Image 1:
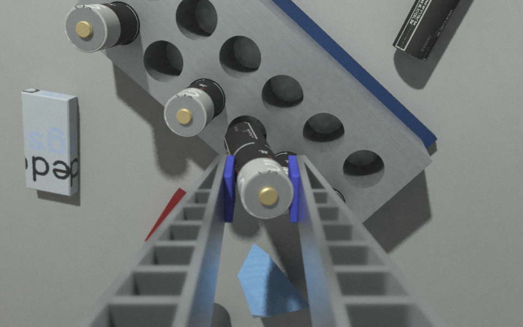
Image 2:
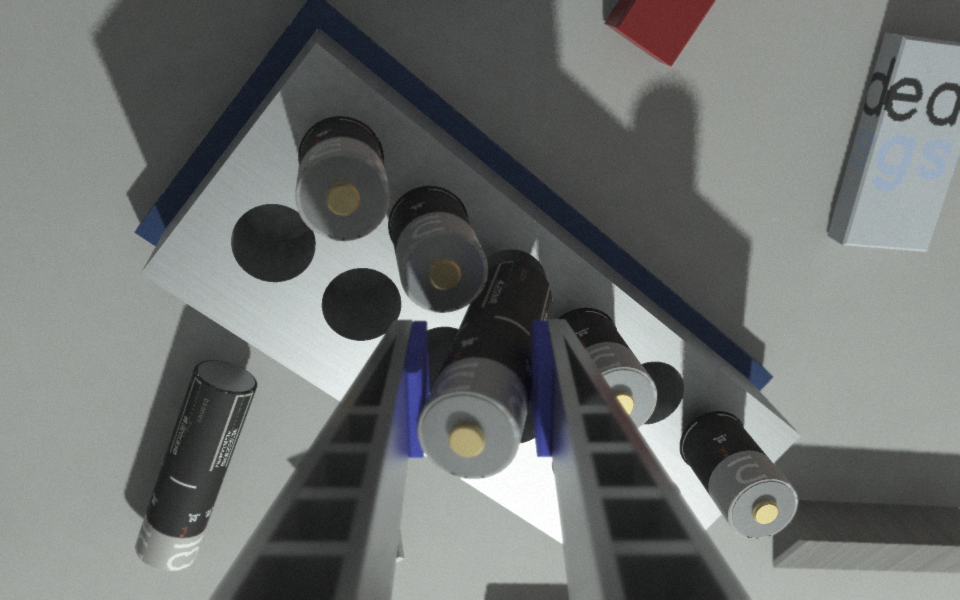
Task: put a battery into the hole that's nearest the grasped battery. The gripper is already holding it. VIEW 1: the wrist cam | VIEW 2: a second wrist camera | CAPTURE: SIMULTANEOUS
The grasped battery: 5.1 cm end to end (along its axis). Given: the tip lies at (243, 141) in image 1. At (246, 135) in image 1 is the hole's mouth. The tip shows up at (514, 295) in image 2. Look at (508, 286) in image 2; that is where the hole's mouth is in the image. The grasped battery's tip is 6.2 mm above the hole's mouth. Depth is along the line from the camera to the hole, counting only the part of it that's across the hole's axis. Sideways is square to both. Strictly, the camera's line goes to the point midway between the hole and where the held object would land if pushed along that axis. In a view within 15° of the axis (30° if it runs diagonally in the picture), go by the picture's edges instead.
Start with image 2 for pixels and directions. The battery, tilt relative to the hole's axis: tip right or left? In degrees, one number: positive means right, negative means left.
17
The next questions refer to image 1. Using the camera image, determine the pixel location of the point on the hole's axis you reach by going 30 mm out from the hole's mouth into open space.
(229, 162)
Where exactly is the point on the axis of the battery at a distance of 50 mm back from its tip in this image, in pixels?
(267, 195)
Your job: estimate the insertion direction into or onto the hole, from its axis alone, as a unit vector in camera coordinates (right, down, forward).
[0.15, -0.34, 0.93]
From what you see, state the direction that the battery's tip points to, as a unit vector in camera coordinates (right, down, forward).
[-0.16, -0.33, 0.93]
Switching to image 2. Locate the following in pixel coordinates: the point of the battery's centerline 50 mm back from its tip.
(467, 437)
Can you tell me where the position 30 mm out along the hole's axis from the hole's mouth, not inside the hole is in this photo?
(542, 353)
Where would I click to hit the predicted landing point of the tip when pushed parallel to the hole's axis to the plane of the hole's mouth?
(508, 283)
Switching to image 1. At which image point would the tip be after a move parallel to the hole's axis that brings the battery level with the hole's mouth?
(246, 136)
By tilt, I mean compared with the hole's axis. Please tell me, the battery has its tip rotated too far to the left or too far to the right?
Too far to the left.
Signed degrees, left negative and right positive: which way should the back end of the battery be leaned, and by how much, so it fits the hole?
-18°
